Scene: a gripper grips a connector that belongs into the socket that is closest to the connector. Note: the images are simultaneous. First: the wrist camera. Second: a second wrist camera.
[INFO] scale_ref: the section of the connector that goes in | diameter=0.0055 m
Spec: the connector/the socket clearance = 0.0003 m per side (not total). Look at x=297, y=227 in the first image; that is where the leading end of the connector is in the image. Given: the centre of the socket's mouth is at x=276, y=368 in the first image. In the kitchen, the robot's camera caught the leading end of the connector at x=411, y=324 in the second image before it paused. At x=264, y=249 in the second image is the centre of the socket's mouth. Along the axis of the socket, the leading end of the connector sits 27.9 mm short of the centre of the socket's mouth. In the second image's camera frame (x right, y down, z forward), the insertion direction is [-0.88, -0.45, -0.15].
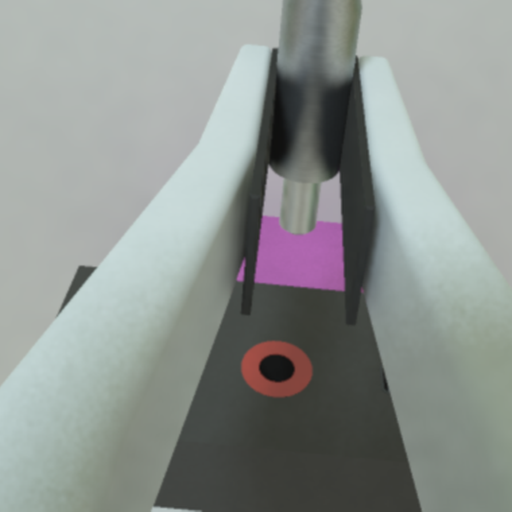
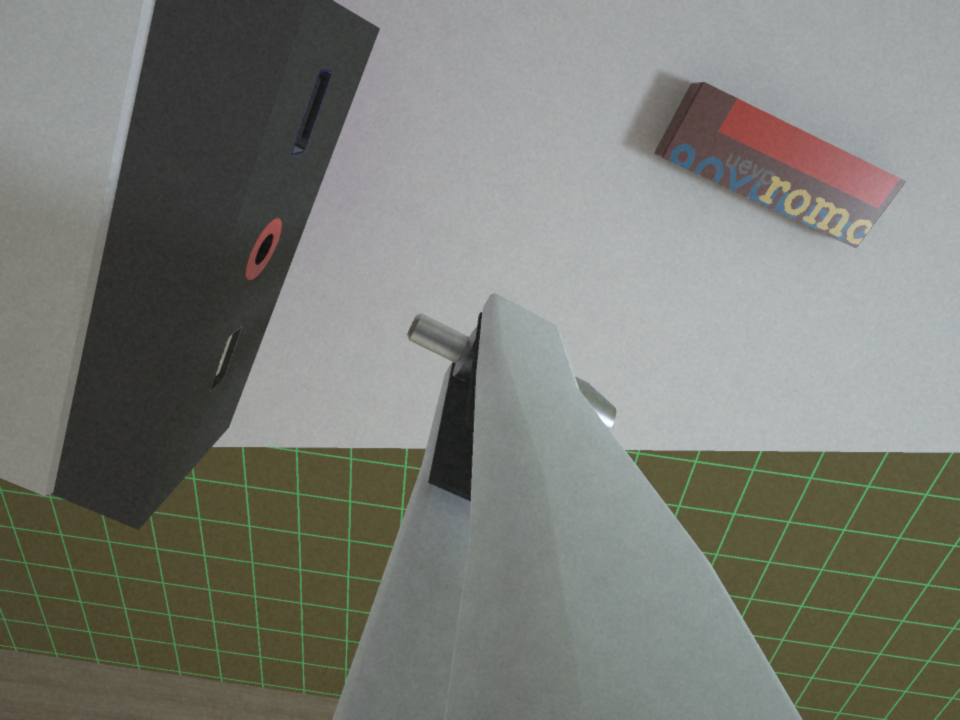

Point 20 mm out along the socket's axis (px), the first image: x=287, y=274
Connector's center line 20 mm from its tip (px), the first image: x=310, y=107
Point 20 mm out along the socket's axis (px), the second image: x=371, y=303
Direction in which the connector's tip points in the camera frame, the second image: [-0.88, -0.44, -0.17]
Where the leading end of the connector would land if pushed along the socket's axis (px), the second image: x=266, y=250
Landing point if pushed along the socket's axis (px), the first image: x=281, y=361

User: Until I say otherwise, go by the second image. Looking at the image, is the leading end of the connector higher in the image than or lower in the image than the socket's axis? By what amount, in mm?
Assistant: 0.1 mm lower

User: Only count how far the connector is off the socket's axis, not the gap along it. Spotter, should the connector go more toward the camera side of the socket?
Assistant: Yes

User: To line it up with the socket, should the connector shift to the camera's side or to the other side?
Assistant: the camera's side

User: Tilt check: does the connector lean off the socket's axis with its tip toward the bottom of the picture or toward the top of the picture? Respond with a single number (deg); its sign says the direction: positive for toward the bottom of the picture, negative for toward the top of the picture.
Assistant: 1

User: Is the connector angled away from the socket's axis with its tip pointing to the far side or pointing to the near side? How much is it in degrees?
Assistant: 1° to the near side

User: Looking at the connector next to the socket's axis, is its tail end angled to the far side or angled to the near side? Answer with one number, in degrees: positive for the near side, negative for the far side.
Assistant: -1

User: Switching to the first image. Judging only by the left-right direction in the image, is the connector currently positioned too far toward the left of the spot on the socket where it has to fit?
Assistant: No

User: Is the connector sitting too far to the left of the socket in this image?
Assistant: No
